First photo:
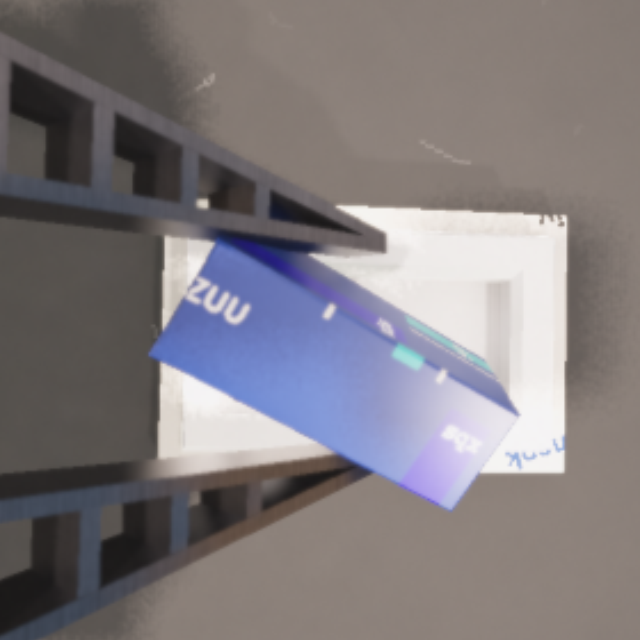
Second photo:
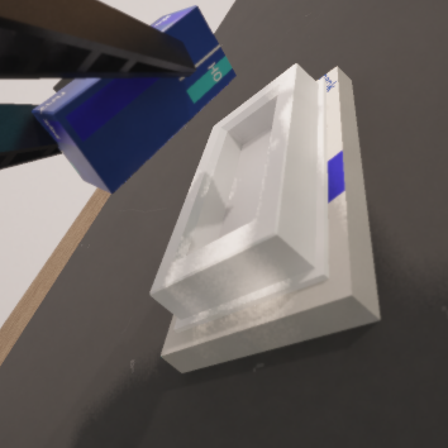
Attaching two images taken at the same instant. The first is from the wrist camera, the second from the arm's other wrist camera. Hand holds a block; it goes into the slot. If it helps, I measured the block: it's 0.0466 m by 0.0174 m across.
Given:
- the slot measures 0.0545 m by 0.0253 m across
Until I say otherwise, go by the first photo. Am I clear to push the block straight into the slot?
No. Swing the block's back end 18.9° toward the top of the picture, pivoting on its leading end. Turn it 29.7° counterclockwise, as seen from its back end. Shift the block 8.4 mm right. Then guide it straight in.
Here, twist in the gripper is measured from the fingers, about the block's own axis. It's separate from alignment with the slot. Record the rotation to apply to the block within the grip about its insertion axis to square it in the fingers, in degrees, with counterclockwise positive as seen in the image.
+29.6°
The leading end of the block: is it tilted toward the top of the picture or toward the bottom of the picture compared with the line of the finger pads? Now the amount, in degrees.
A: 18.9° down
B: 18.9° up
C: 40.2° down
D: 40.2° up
B
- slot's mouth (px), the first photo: (376, 339)
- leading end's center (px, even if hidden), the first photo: (337, 332)
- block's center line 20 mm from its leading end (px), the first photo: (342, 378)
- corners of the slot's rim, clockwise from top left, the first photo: (234, 269), (513, 278), (512, 405), (230, 403)
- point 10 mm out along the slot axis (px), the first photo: (381, 339)
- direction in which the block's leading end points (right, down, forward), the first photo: [-0.14, -0.30, 0.95]
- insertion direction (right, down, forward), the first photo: [-0.14, 0.03, 0.99]
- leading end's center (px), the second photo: (163, 127)
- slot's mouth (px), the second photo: (233, 161)
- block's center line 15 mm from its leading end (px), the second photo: (134, 82)
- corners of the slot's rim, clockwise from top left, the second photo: (223, 128), (274, 89), (250, 215), (179, 253)
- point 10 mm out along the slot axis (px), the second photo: (208, 138)
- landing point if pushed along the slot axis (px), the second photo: (225, 182)
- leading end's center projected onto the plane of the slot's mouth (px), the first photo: (332, 333)
